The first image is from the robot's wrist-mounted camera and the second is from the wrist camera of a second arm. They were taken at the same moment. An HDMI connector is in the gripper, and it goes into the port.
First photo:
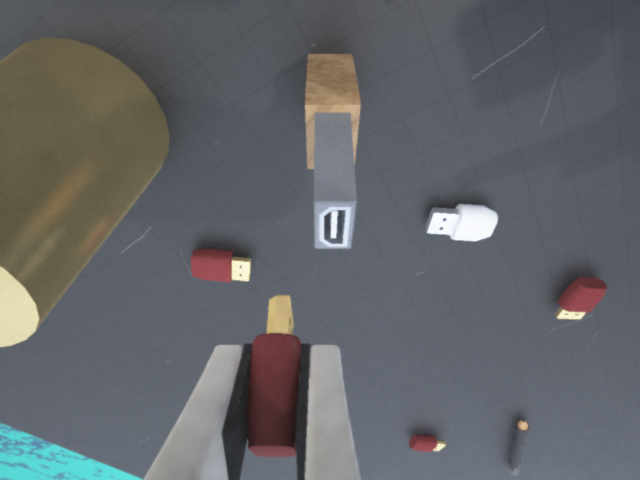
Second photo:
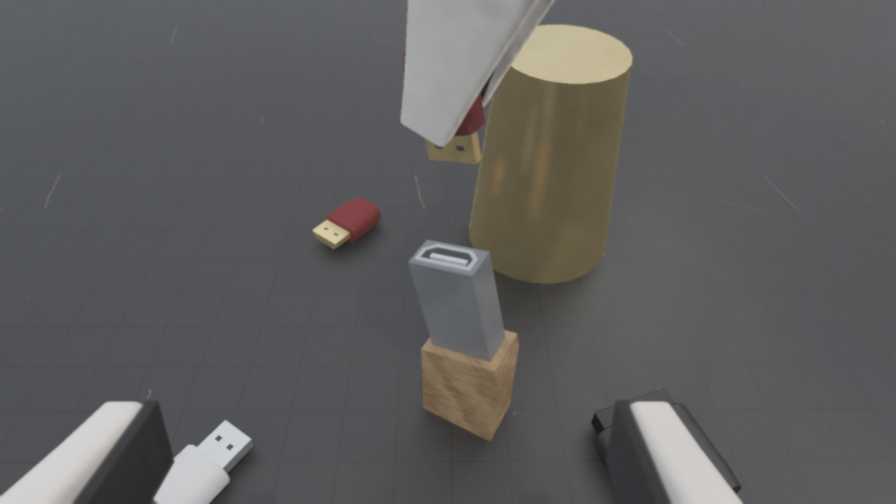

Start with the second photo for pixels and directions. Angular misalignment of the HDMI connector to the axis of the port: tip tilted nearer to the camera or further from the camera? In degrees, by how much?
0 deg
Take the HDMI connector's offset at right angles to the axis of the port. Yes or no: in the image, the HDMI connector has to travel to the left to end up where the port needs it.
Yes
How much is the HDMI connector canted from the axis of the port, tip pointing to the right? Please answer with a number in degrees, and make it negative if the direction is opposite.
0
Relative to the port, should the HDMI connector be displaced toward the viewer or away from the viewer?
Toward the viewer
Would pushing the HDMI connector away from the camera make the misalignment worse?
Yes
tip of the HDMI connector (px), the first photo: (281, 308)
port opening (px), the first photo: (334, 227)
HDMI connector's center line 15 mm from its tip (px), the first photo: (277, 377)
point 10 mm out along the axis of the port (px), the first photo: (335, 260)
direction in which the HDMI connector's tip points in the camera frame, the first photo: [0.00, -0.82, 0.57]
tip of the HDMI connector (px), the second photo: (456, 157)
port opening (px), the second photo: (448, 256)
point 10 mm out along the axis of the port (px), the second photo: (440, 225)
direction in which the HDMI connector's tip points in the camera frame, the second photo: [0.19, 0.78, 0.60]
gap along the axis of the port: 23.0 mm
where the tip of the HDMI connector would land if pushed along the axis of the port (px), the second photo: (471, 229)
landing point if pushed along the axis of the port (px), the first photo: (286, 226)
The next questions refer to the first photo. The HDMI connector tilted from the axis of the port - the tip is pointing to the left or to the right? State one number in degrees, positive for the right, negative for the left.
0
